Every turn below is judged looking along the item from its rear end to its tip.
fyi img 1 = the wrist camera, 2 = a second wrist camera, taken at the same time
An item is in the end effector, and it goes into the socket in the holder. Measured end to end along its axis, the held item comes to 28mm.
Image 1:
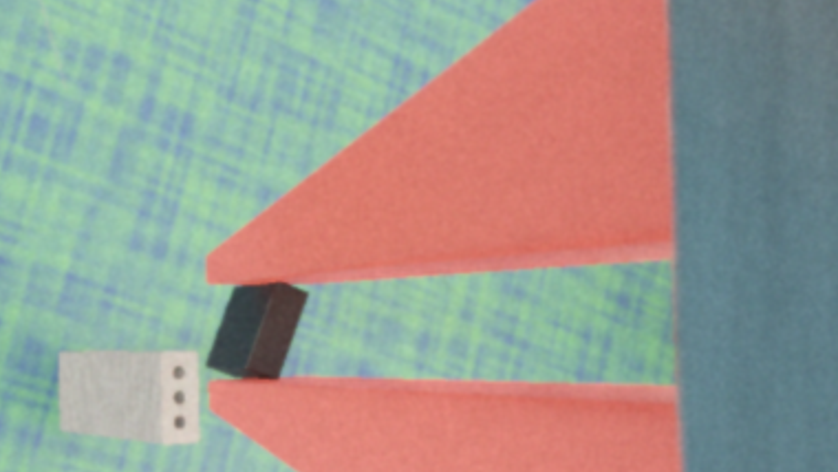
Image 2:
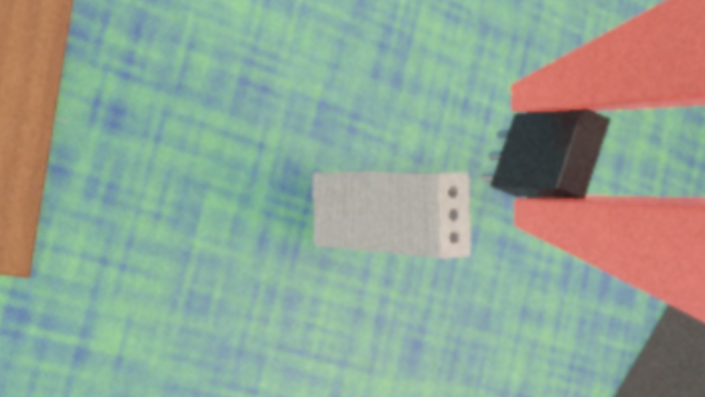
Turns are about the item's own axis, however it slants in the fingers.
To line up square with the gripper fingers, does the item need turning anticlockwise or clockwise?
Anticlockwise
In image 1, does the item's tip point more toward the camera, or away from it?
Away
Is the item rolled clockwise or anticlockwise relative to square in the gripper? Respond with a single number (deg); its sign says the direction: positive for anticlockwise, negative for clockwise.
-22
